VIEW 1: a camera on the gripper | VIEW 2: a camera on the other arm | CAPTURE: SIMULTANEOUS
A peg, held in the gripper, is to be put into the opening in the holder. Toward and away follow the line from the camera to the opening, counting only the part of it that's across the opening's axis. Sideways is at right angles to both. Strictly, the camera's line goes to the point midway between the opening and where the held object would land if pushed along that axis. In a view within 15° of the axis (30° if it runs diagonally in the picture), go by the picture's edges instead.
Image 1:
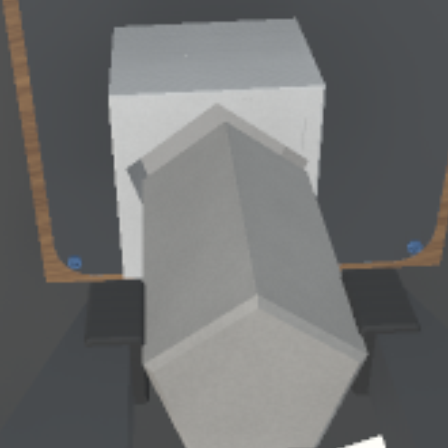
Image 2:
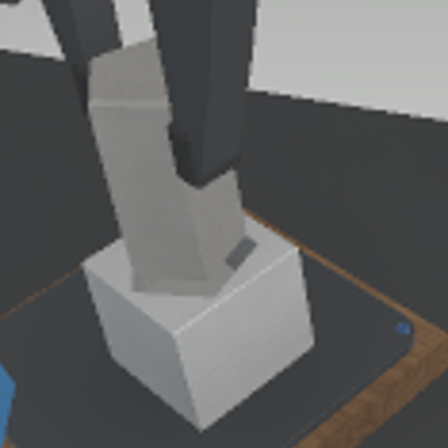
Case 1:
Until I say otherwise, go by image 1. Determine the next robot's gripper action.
Shift the peg 0.1 cm to the left. Then guide it straight in.
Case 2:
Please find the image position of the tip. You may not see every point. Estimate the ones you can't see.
x=224, y=196
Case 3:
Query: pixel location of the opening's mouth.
x=217, y=190
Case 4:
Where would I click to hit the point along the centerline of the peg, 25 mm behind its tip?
x=235, y=264
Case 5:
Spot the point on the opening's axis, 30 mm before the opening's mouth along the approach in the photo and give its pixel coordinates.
x=229, y=272
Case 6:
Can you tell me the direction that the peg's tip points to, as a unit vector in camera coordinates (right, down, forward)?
[-0.02, -0.58, 0.81]
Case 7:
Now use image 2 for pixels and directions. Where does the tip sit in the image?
x=184, y=246
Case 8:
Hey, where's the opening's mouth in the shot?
x=188, y=254
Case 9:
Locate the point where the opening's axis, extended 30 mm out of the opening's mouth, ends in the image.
x=168, y=170
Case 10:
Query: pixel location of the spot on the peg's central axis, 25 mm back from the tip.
x=168, y=177
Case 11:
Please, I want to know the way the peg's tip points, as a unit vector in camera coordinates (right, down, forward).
[0.01, 0.81, 0.59]
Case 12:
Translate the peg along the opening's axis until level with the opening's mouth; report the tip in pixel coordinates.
x=186, y=252
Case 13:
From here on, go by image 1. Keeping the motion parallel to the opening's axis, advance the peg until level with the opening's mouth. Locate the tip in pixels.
x=223, y=191
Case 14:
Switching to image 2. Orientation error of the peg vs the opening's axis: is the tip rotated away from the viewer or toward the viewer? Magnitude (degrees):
0 degrees
